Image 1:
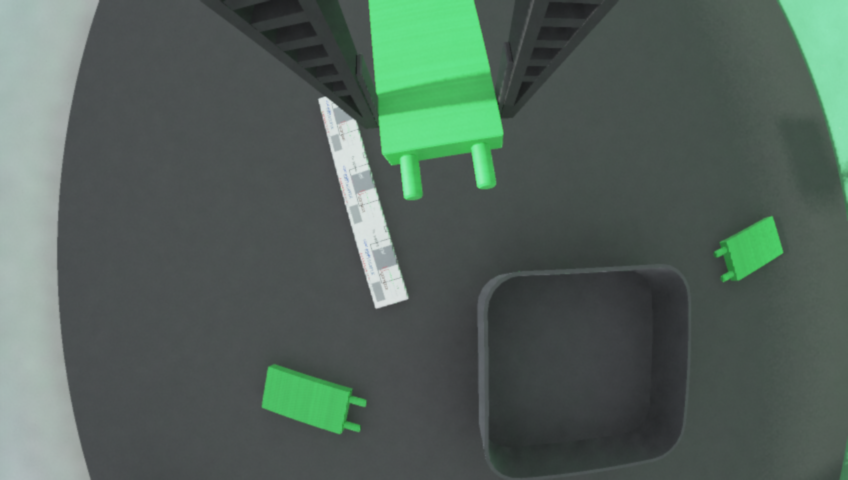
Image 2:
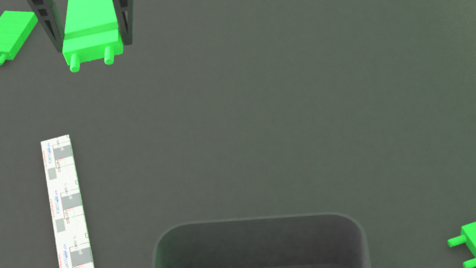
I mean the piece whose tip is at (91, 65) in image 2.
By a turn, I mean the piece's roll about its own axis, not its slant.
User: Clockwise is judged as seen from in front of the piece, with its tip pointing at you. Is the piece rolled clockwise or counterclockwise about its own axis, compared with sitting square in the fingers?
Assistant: counterclockwise
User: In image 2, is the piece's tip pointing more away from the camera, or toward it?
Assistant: toward
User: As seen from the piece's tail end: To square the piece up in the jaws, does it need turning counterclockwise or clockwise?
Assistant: counterclockwise
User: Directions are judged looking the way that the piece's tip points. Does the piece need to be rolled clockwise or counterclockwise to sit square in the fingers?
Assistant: counterclockwise
